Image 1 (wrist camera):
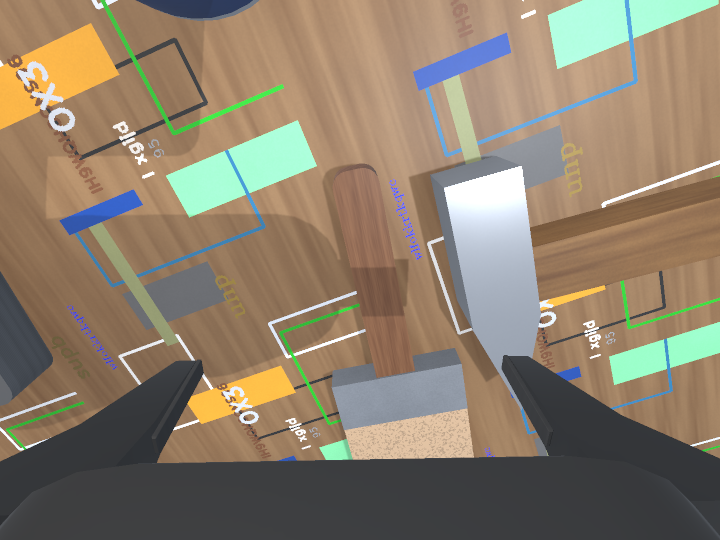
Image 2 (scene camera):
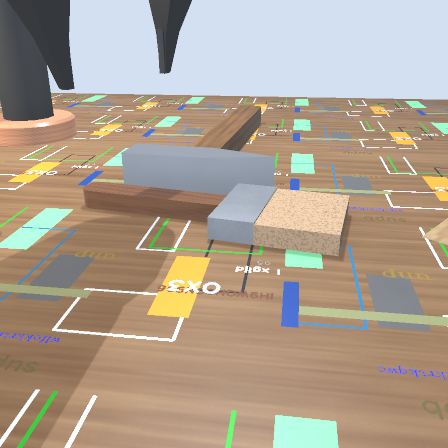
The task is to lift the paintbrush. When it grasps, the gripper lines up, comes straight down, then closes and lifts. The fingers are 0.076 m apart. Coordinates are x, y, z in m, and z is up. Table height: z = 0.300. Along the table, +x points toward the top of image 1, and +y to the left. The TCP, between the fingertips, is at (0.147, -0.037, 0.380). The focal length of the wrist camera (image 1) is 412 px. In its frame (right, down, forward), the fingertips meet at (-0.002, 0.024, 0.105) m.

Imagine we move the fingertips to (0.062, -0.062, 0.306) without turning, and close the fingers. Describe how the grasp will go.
It's held firmly, and lifts cleanly.

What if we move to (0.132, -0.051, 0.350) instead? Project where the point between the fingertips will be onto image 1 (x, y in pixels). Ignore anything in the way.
(394, 346)

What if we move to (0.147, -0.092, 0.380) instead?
(564, 361)

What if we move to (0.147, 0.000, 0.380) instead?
(205, 365)

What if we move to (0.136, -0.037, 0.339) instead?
(352, 321)
